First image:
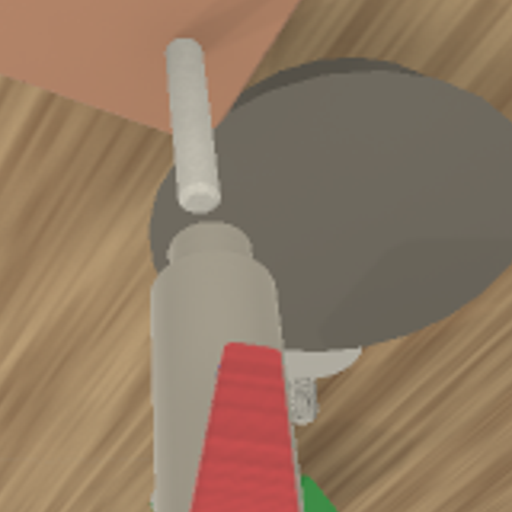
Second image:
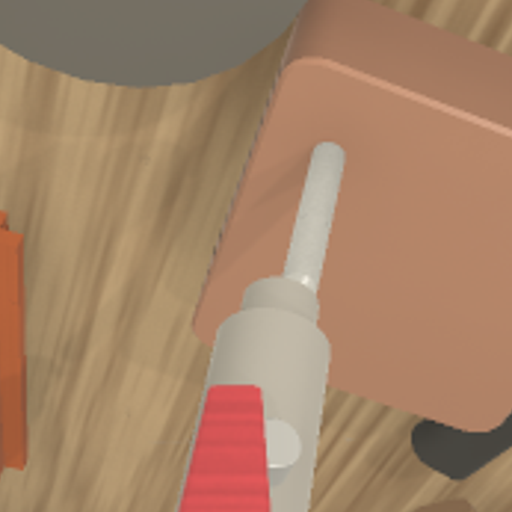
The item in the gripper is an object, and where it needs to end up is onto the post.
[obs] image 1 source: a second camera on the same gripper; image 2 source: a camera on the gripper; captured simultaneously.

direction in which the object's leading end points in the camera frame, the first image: [-0.13, -0.73, 0.67]
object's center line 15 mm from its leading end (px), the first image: x=216, y=334
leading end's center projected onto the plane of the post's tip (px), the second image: x=287, y=275
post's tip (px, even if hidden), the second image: x=297, y=291
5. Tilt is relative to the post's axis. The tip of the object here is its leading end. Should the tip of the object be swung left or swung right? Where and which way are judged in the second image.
It should be swung right.
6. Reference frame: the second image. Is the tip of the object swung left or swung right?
It's swung left.
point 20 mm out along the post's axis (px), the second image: x=274, y=394
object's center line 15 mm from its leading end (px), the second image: x=266, y=384
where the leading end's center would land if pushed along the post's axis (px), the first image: x=206, y=221
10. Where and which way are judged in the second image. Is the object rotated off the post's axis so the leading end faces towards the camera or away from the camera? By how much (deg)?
towards, 2 degrees
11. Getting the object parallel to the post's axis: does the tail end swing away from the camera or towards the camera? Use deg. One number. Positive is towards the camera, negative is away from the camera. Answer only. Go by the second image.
2
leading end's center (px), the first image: x=210, y=250
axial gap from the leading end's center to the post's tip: 6 mm
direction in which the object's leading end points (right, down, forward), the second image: [0.10, -0.77, 0.63]
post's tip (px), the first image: x=199, y=203
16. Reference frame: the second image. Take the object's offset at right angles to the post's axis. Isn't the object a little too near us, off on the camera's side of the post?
Yes
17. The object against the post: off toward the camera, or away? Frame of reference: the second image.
toward the camera
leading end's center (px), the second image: x=281, y=301
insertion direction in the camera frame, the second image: [0.14, -0.74, 0.65]
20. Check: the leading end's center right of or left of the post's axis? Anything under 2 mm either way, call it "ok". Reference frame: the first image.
ok
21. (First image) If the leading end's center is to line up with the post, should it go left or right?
left
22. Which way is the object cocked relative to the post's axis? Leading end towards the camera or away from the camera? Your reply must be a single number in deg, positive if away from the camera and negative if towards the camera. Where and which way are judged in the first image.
3
